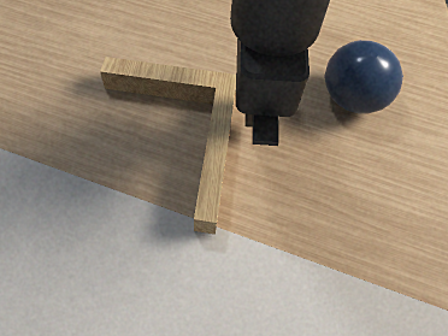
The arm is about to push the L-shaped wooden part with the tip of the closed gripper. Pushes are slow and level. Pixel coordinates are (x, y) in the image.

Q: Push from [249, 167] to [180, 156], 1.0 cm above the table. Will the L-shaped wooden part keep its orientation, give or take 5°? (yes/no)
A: no
